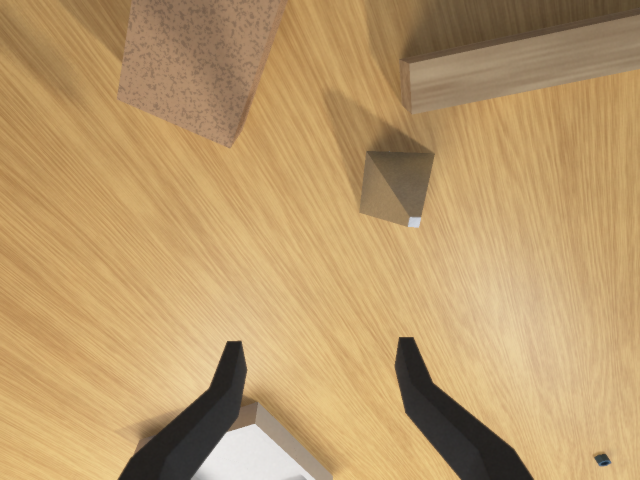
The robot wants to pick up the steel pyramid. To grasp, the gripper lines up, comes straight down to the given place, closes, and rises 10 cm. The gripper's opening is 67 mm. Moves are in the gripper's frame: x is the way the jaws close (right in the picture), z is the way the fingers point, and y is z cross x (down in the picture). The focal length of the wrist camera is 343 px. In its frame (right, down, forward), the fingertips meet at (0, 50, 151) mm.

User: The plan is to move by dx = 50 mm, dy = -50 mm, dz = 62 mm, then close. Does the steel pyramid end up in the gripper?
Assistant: Yes.

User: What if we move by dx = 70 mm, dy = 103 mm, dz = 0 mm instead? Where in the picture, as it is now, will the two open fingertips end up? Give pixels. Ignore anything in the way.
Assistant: (382, 467) and (493, 464)

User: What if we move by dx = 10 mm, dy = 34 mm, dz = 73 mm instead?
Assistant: (284, 300) and (383, 298)

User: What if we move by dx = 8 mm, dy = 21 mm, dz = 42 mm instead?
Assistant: (275, 320) and (391, 318)

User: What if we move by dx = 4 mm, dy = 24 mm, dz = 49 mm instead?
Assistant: (270, 315) and (382, 312)

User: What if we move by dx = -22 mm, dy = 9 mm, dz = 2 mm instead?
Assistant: (200, 366) and (346, 362)

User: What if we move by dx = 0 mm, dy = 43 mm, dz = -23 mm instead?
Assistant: (248, 462) and (397, 458)

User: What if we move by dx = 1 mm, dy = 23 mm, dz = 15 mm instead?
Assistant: (257, 361) and (387, 358)

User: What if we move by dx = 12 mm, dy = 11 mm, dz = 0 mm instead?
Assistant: (273, 370) and (418, 367)
